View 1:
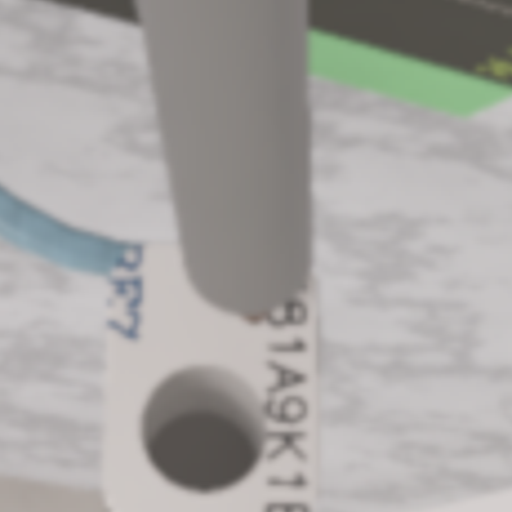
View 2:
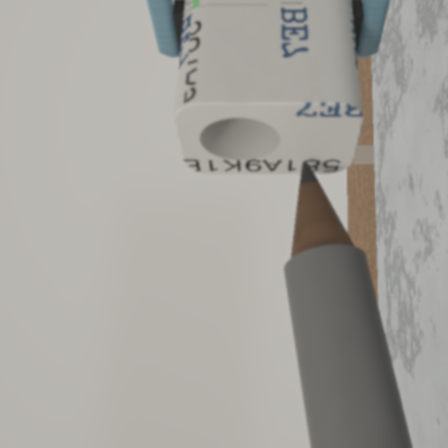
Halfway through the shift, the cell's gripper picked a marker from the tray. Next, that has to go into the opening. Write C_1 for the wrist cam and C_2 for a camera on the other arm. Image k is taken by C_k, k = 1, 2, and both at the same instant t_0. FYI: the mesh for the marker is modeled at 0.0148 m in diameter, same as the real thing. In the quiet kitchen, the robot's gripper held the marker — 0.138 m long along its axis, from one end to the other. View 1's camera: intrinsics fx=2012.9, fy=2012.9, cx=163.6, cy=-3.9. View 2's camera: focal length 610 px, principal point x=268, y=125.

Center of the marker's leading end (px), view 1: x=255, y=319
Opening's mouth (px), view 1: x=204, y=428
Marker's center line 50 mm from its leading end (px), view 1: x=237, y=144
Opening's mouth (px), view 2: x=239, y=140
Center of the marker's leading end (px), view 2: x=305, y=165
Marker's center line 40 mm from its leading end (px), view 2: x=346, y=373
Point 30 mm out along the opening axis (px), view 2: x=235, y=294
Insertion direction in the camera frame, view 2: [0.00, -0.84, 0.55]
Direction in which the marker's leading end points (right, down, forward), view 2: [-0.13, -0.79, 0.61]
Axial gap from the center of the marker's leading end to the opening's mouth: 2.1 mm
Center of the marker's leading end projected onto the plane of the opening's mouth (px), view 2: x=305, y=155
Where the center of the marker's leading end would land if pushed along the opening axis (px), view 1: x=254, y=323
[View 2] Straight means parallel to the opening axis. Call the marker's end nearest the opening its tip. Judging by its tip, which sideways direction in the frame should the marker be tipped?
Right
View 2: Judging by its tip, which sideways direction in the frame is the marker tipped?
Left
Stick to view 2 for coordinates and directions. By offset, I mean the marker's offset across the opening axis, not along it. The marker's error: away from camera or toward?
Away from the camera.
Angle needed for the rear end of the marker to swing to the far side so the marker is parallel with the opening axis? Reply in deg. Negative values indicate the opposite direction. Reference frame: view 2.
4
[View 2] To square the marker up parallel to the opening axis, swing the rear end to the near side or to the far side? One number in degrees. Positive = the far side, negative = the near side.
4
